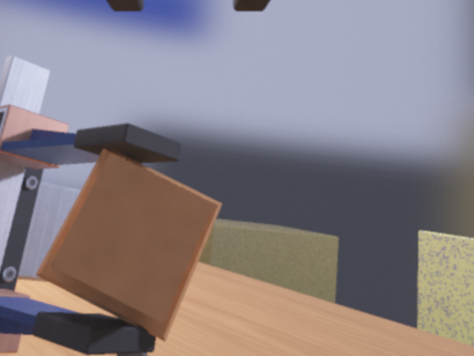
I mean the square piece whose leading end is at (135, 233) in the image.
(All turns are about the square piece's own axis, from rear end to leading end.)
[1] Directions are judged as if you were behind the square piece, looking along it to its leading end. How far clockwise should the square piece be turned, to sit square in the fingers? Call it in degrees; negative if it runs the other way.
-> +18

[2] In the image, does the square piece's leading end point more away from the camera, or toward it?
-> Toward

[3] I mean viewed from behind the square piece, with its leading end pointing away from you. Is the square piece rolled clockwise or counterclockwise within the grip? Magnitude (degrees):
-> 18 degrees counterclockwise

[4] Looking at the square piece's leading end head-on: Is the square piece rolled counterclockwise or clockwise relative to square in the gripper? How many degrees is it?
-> 18 degrees clockwise
